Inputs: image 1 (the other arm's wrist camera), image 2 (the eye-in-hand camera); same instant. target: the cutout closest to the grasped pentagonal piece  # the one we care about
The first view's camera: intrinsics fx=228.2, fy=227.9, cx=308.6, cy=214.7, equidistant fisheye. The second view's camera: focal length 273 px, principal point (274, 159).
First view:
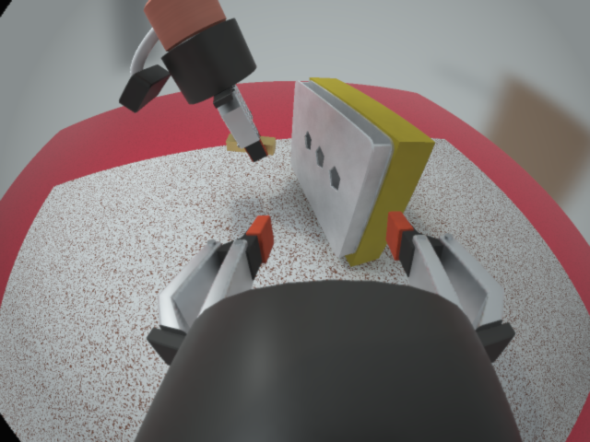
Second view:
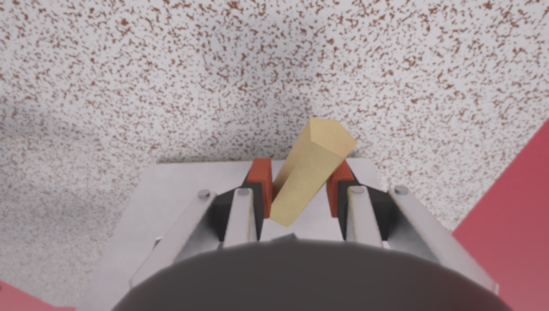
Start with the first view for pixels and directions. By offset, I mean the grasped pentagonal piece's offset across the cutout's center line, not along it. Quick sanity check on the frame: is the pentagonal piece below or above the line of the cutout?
Below
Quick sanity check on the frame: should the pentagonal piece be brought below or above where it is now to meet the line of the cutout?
Above
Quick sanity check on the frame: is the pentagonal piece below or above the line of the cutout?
Below
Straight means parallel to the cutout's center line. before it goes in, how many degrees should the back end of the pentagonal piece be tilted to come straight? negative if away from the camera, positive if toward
+20°
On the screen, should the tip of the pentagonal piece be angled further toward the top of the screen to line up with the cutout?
Yes
